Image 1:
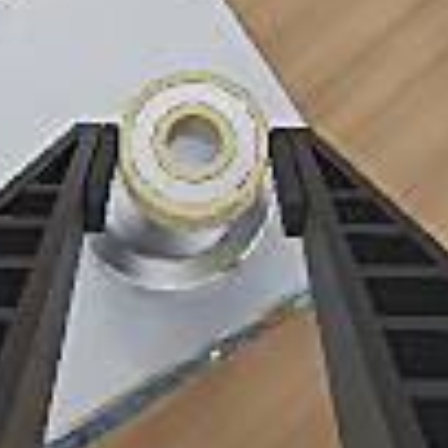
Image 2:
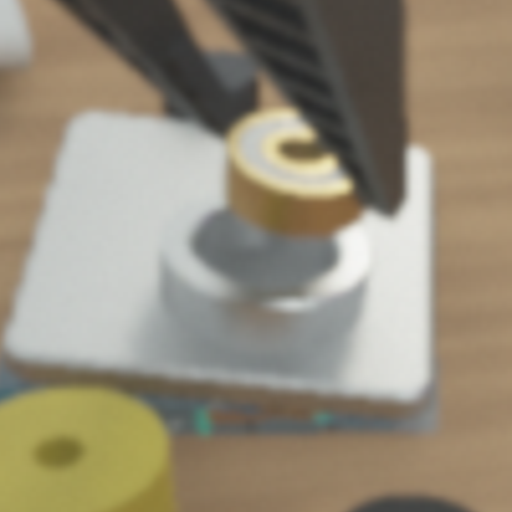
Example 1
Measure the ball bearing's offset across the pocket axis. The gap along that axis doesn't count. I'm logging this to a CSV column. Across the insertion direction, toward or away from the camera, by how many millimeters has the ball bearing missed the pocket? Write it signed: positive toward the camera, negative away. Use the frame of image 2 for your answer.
1.3
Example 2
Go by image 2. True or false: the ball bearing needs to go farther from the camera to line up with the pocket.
True
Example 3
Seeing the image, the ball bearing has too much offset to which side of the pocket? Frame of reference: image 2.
The right
